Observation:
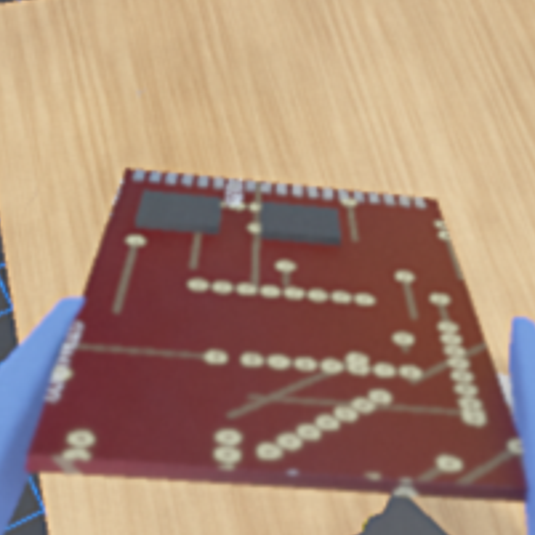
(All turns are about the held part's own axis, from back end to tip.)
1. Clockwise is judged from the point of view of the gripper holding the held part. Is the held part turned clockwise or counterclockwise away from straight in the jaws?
clockwise

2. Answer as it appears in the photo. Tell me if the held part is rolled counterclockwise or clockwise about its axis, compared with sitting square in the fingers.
clockwise
